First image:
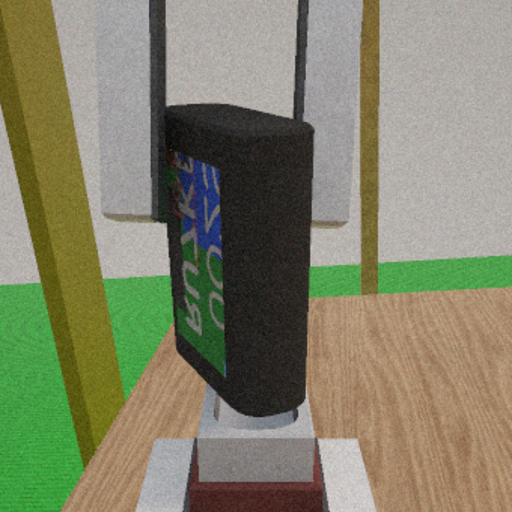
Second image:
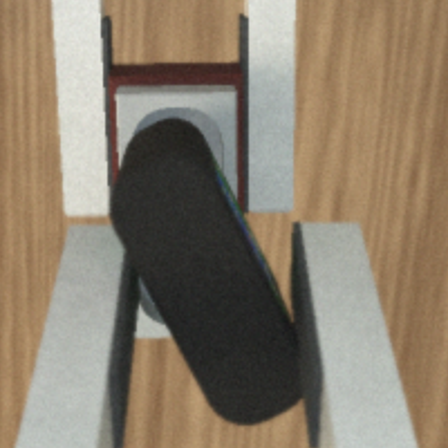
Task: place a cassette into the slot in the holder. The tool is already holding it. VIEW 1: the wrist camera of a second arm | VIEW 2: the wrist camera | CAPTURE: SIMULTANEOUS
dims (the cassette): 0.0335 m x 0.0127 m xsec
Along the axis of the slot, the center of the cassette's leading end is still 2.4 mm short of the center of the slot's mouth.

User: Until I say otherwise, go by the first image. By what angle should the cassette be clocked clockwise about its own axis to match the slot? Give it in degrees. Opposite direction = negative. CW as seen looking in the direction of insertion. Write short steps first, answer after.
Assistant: Across its leading end, its midline runs from [205, 380] to [266, 367]
Matched to the slot, that would run from [203, 373] to [269, 373]
So it's rolled about 26° counterclockwise
Answer: 26

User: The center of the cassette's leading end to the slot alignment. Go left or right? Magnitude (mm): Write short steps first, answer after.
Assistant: Leading end at [236, 373], slot at [255, 386]
Gap along the axis ≈ 2.4 mm
Pushed straight in, it lands at [236, 386]
Its miss has a component of 19.4 px left
Scale that way ≈ 5.75 px/mm
Offset = 19.4 / 5.75 = 3.4 mm
Answer: Right, 3.4 mm

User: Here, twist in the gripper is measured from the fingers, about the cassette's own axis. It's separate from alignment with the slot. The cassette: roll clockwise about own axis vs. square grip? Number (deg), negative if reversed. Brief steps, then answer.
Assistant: Across its leading end, its midline runs from [205, 380] to [266, 367]
Square in the fingers, that would run from [203, 373] to [269, 373]
So it's rolled about 26° counterclockwise
Answer: -26

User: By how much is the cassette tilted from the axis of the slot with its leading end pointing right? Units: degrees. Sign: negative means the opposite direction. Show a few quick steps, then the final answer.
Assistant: Leading end at [236, 373]
30 mm back along its center line: [231, 189]
If it were straight, that would be at [233, 187]
The difference has a component of 1.9 px left
At about 6.66 px/mm, that's 1.9 / 6.66 = 0.3 mm
Its back end leans asin(0.3 / 30) = 1° that way, so its leading end points right
Answer: 1

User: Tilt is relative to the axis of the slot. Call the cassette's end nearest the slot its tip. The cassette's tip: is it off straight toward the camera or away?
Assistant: Away, by 4°.

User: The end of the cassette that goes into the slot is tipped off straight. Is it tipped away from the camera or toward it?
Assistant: away

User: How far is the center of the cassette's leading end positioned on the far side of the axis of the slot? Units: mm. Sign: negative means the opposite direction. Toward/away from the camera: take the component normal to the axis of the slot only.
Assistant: 0.2

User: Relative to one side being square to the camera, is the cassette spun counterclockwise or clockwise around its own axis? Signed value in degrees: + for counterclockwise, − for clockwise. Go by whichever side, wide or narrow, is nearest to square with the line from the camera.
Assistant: 24
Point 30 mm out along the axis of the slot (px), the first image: [255, 204]
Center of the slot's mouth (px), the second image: [179, 220]
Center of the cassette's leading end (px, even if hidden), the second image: [201, 225]
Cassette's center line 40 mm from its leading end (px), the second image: [212, 296]
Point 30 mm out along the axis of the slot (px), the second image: [179, 285]
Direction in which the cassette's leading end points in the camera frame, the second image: [-0.05, -0.26, 0.96]
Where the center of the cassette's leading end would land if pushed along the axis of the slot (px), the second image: [201, 220]

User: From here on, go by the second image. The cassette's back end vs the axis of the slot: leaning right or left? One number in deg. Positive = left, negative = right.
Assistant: -1
